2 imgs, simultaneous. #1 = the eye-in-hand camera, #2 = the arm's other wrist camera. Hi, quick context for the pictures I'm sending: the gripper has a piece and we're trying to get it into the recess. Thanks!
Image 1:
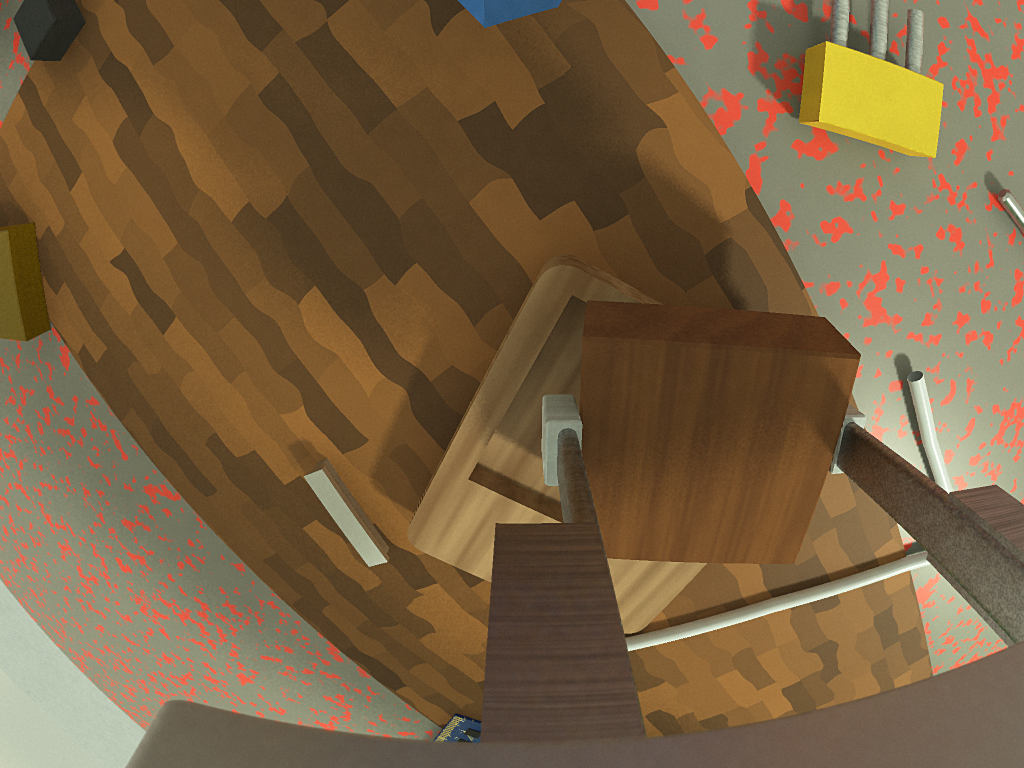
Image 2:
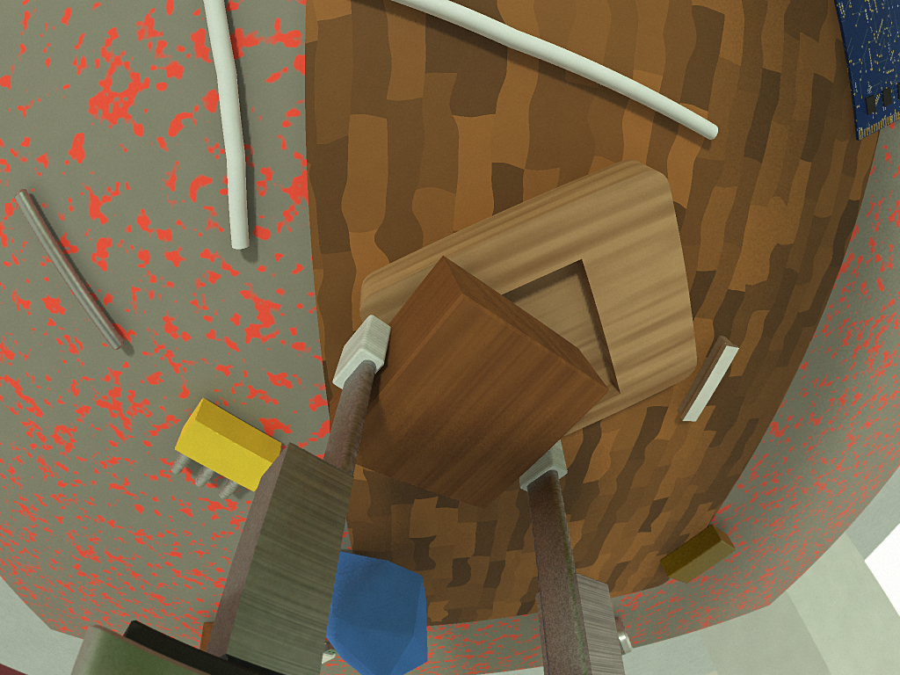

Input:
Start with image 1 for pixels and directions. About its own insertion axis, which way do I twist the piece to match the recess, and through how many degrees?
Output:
Clockwise, through 27 degrees.

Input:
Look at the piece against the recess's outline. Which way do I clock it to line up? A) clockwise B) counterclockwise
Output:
A

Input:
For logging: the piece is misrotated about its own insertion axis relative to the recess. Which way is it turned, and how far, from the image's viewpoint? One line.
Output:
counterclockwise 27 degrees

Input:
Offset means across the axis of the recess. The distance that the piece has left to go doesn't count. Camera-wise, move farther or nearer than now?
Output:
Farther

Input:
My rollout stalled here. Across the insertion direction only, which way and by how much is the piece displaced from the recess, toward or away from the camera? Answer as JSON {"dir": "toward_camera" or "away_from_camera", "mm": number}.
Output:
{"dir": "toward_camera", "mm": 4.5}

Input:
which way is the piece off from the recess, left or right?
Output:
right

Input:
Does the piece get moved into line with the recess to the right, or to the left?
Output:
left

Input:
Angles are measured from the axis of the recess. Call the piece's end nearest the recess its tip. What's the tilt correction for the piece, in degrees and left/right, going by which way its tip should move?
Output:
4° left

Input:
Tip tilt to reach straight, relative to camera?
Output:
2° away from the camera.

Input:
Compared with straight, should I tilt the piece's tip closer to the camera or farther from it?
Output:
Farther from the camera.

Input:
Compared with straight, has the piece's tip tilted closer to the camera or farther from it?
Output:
Closer to the camera.
